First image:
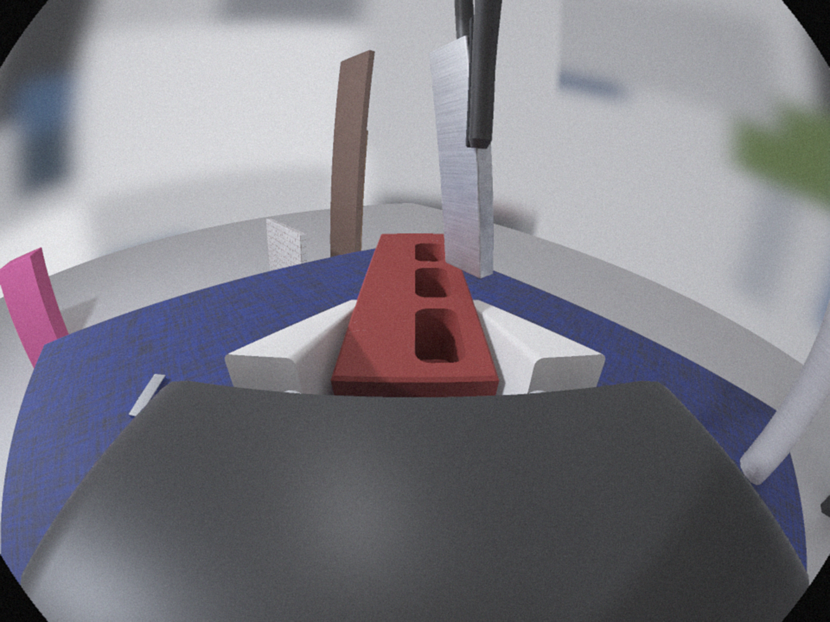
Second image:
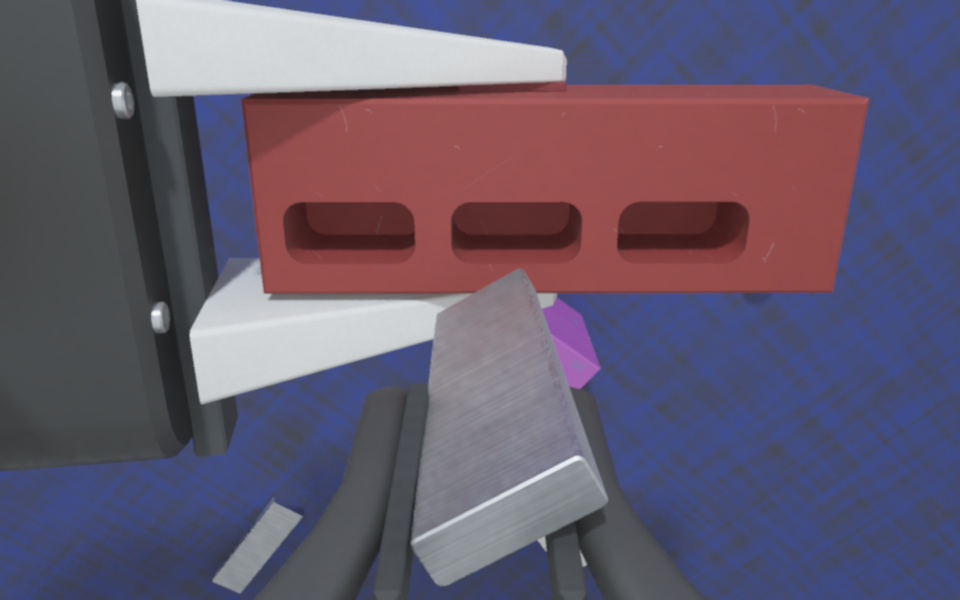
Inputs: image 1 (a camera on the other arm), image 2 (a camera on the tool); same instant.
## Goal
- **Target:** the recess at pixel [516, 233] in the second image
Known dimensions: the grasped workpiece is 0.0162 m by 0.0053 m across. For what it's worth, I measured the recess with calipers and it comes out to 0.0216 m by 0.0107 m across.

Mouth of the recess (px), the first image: (432, 281)
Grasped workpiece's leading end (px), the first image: (468, 267)
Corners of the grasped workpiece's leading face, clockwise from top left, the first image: (444, 262), (458, 258), (494, 274), (479, 279)
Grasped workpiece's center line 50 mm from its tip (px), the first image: (458, 87)
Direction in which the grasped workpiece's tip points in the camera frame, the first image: [0.09, 0.87, 0.49]
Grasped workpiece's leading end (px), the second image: (485, 304)
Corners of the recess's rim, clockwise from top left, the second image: (450, 201), (583, 201), (580, 263), (451, 263)
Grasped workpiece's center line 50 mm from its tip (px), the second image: (501, 453)
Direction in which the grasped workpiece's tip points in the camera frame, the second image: [-0.02, -0.29, 0.96]
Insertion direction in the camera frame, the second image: [-0.01, -0.37, 0.93]
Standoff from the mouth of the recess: 6.7 mm
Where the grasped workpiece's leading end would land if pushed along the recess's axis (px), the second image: (485, 289)
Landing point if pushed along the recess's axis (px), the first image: (466, 288)
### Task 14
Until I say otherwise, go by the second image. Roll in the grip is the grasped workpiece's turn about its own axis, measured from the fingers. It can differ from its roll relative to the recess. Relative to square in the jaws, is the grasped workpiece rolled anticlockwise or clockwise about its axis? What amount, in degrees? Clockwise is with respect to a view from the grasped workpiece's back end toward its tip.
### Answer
Anticlockwise, 30°
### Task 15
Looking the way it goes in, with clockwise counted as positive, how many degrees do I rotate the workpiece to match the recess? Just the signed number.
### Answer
+30
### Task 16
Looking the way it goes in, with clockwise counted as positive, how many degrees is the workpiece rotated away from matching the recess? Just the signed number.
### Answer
-30
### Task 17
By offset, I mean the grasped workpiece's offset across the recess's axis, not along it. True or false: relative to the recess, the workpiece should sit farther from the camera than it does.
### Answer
False
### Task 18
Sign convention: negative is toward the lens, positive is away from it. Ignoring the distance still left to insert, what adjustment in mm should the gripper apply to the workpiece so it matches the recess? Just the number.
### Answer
-9.4
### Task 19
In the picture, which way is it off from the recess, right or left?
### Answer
left
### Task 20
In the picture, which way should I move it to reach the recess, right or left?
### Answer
right
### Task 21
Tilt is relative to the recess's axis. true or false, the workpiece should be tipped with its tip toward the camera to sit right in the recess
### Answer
true
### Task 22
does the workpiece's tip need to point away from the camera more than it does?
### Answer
no
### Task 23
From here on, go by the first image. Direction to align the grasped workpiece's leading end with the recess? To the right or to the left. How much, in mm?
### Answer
Left, 10.5 mm
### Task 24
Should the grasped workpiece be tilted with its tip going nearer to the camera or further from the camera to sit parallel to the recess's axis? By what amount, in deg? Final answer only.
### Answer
0°
